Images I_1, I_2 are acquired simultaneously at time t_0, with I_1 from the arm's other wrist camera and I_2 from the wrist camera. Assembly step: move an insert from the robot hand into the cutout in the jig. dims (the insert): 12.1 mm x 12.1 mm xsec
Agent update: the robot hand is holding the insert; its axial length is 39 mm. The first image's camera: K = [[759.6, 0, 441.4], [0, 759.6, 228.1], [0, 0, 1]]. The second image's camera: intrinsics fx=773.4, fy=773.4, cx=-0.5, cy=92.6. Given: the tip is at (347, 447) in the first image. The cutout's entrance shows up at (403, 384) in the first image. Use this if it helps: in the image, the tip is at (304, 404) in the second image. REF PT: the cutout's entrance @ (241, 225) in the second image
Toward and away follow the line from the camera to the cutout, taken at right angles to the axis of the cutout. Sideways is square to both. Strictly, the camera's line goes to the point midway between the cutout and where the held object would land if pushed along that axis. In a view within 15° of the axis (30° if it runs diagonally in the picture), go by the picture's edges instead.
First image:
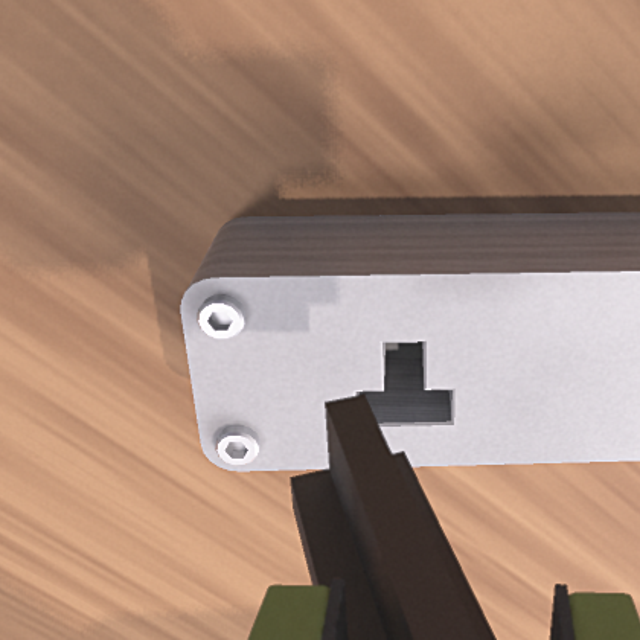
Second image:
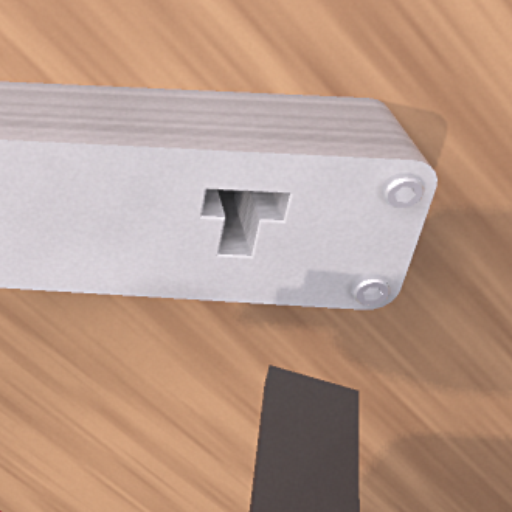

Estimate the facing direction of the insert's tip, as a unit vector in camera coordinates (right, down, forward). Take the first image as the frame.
[-0.34, -0.35, 0.87]
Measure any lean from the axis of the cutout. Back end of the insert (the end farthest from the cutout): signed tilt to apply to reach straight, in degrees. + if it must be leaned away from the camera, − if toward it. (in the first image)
3°
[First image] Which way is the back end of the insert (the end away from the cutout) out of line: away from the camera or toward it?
Toward it
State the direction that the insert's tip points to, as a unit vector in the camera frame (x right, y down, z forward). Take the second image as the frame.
[0.36, -0.48, 0.80]
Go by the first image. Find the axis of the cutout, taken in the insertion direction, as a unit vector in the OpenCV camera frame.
[-0.05, -0.41, 0.91]
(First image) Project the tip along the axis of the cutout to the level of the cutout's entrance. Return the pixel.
(360, 314)
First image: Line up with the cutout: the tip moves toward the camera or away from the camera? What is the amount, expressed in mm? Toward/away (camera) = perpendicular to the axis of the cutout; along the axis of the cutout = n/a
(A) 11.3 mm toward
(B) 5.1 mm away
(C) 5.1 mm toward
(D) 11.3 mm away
D
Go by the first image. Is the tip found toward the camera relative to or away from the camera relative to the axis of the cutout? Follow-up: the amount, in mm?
Toward, 11.3 mm
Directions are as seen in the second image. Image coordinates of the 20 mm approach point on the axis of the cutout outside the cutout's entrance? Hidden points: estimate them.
(268, 310)
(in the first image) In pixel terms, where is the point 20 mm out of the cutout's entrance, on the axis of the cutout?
(404, 486)
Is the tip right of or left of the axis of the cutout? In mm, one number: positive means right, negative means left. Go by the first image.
-6.4
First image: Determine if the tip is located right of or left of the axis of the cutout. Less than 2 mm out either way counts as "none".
Left
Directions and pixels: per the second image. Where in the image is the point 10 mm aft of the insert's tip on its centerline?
(300, 463)
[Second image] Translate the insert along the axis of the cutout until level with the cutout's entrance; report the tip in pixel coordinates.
(263, 278)
